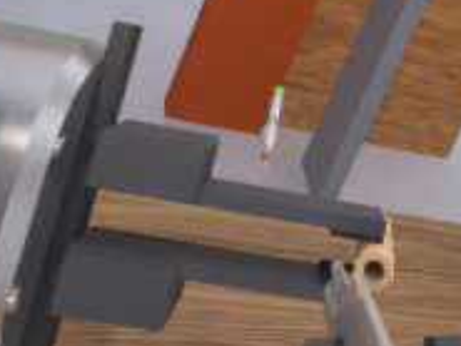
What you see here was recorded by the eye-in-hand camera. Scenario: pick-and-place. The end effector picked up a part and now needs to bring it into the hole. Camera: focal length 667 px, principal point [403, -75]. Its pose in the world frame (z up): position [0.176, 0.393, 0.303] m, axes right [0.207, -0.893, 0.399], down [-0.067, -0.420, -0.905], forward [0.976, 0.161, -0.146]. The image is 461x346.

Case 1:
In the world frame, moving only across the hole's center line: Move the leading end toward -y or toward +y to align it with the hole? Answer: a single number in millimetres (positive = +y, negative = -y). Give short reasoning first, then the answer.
Move to the right ≈ 9.3 mm, along [0.24, -0.89, 0.39]
Move toward the bottom of the picture ≈ 1.6 mm, along [-0.28, -0.45, -0.85]
y: 9.3 × -0.89 + 1.6 × -0.45 = -9.0 mm
So: -9.0

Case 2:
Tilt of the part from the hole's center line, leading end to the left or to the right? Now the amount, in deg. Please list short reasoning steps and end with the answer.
Leading end at [337, 266]
30 mm back along its center line: [348, 307]
If it were straight, that would be at [328, 306]
The difference has a component of 20.5 px to the right
At about 4.79 px/mm, that's 20.5 / 4.79 = 4.3 mm
Its tail end leans asin(4.3 / 30) = 8° that way, so its leading end points to the left
So: Left, 8 deg

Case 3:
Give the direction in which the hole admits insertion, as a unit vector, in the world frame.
[0.93, 0.10, -0.36]

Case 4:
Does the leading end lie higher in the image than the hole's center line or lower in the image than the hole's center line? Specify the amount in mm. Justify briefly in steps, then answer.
Leading end at [337, 266], hole at [374, 271]
Gap along the axis ≈ 1.9 mm
Pushed straight in, it lands at [337, 264]
Its miss has a component of 6.9 px toward the top of the picture
Scale that way ≈ 4.25 px/mm
Offset = 6.9 / 4.25 = 1.6 mm
So: Higher, 1.6 mm

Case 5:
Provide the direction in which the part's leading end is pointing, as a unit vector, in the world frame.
[0.89, 0.23, -0.40]

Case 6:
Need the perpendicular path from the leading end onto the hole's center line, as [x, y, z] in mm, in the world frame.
[1.8, -9.0, 2.2]
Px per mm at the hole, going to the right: 3.9
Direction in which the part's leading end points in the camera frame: [-0.18, 0.21, 0.96]
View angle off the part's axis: 16 deg
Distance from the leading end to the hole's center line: 9.5 mm
